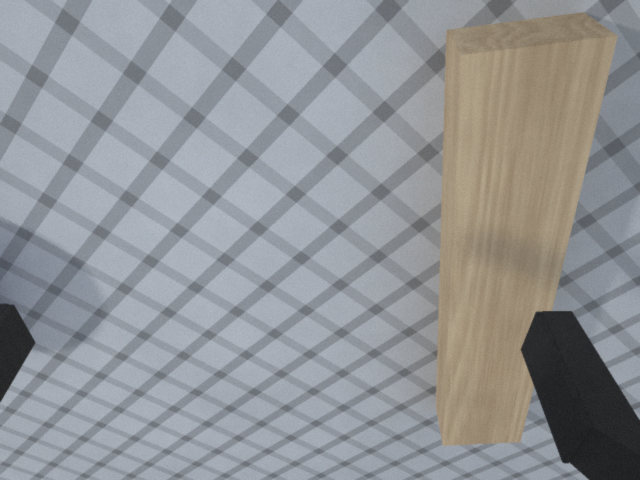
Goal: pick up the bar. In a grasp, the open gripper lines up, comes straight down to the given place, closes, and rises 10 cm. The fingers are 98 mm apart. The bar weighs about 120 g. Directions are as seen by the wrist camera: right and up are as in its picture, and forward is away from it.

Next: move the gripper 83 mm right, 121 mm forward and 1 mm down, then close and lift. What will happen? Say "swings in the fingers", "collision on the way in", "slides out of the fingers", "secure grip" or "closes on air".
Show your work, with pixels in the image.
Open fingertips: [377, 278] and [600, 281]
Their height above the table: 3 mm
Way in: clear.
The fingers overlap it by 20 mm from their tips.
Width at the pads: 42 mm
Once gripped, the pads press on it about 5° from head-on.
Weight: about 120 g
Center of mass: [493, 290], 3 mm horizontally from the middle of where it's gripped
The pads can hold that.
Answer: secure grip

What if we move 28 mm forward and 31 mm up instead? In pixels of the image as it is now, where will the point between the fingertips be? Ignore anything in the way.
[284, 183]
